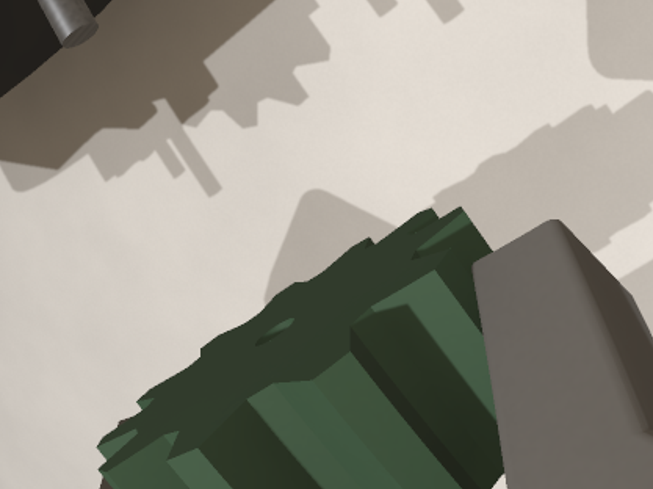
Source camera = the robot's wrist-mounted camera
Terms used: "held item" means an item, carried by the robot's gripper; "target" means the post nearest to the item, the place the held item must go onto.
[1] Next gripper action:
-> It's lined up and straight, so push it straight on.
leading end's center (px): (274, 331)
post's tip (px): (80, 35)
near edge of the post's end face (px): (76, 28)
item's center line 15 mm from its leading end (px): (348, 425)
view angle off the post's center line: 69°
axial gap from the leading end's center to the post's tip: 43 mm
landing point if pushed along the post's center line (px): (80, 35)
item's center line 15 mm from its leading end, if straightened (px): (348, 425)
